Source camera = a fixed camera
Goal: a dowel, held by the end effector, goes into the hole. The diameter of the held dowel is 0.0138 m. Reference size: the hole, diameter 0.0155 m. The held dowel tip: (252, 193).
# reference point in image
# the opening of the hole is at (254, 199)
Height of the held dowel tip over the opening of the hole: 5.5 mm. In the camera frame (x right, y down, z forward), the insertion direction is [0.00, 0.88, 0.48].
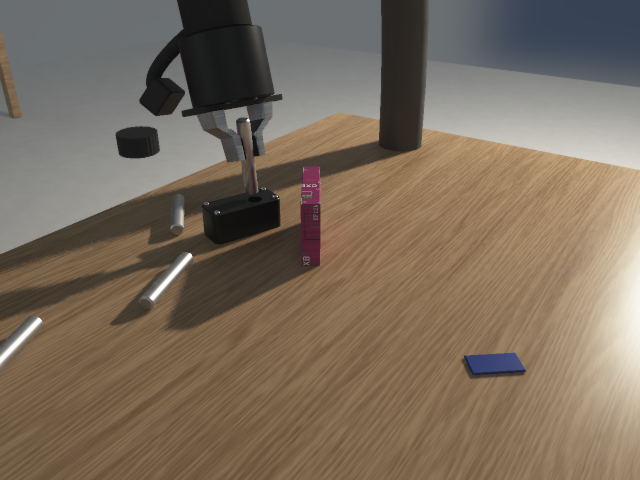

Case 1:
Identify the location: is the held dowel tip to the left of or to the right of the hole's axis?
left

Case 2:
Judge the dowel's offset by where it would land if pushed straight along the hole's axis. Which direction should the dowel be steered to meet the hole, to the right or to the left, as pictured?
It should be steered to the right.

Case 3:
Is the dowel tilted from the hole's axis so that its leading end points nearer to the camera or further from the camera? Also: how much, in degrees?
further, 3°

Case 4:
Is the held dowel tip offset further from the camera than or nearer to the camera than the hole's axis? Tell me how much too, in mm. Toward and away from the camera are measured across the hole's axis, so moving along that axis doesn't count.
Unclear from this view: somewhere between 0.0 mm and 11.0 mm further. I'd look again from closer, or from another side.

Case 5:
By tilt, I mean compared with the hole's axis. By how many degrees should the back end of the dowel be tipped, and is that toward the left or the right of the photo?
4°, toward the right.

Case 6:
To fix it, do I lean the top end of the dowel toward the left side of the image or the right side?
Right side

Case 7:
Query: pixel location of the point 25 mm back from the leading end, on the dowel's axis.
(249, 171)

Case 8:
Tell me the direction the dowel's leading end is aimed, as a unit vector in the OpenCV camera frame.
[0.05, 0.85, 0.53]

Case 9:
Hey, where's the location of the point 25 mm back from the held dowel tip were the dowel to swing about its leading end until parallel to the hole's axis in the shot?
(250, 170)

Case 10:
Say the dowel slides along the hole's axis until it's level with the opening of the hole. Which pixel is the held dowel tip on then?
(252, 198)
